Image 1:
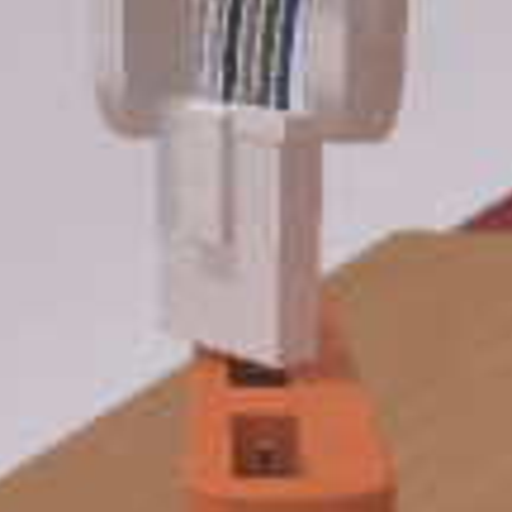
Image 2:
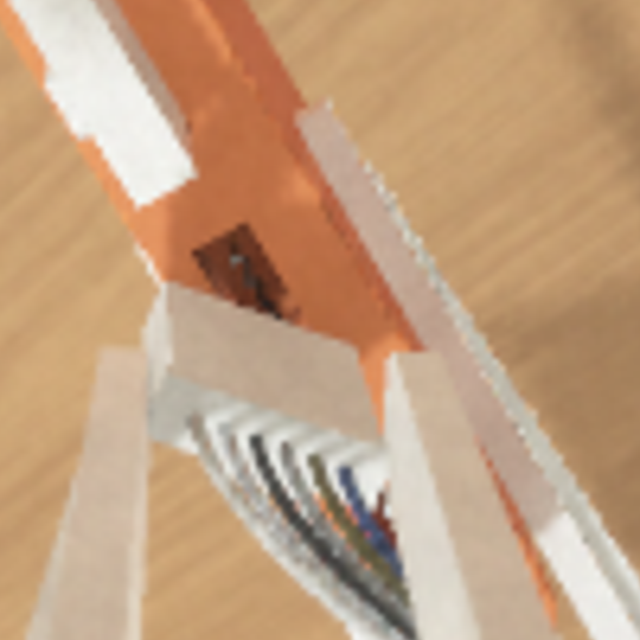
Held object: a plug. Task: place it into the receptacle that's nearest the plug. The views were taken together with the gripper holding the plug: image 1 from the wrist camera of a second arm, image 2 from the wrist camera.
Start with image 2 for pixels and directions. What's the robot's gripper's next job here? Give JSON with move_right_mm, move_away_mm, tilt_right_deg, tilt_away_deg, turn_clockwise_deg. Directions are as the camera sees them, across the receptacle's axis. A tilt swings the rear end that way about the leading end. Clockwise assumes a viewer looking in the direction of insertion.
{"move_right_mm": 2.1, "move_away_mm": -0.3, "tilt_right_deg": -1, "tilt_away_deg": -3, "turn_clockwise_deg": 38}
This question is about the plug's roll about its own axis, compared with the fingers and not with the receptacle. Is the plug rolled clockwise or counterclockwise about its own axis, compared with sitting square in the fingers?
Clockwise
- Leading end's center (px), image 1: [235, 346]
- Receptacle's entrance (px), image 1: [257, 365]
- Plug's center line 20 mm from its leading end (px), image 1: [236, 132]
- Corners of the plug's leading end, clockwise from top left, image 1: [159, 331], [198, 323], [317, 362], [276, 371]
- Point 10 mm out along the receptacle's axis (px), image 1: [258, 260]
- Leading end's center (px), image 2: [249, 337]
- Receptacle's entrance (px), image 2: [271, 323]
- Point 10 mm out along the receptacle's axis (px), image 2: [278, 361]
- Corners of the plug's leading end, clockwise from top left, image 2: [164, 278], [354, 345], [332, 394], [143, 328]
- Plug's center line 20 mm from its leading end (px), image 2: [267, 431]
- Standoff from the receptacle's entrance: 1.7 mm
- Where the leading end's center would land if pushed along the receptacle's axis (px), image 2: [248, 330]
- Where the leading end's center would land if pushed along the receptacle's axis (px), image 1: [235, 364]
